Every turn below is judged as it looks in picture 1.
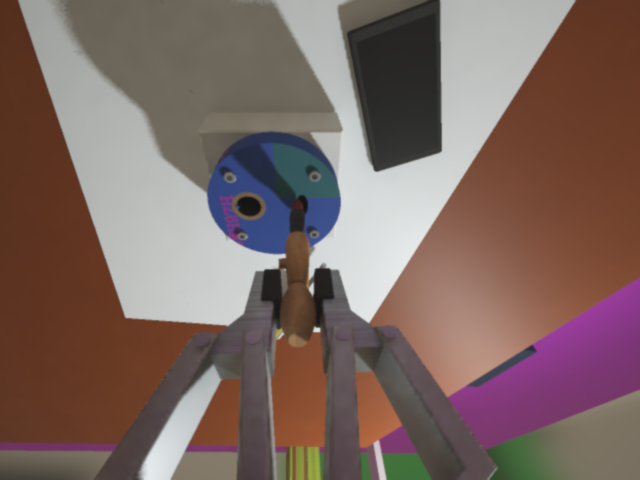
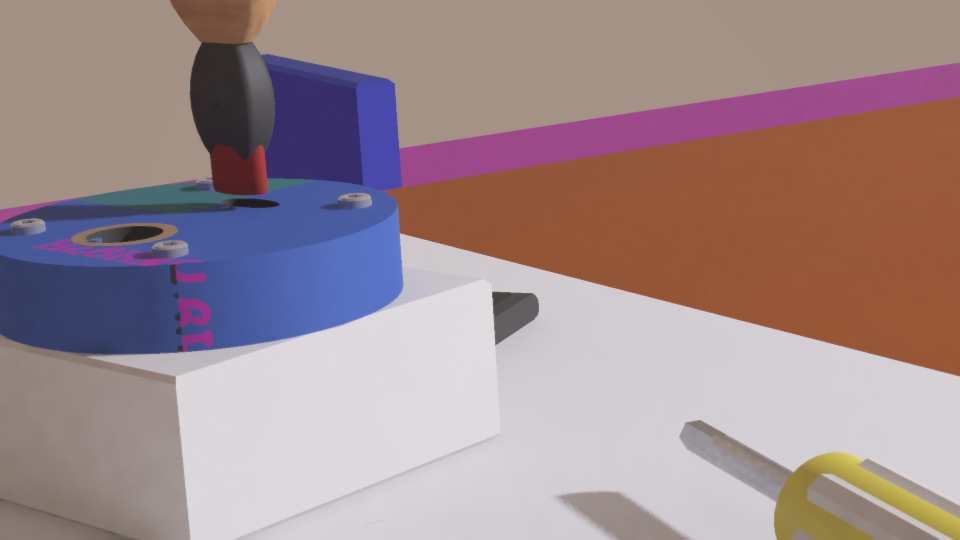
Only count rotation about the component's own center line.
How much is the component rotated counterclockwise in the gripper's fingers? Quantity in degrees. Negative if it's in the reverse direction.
0
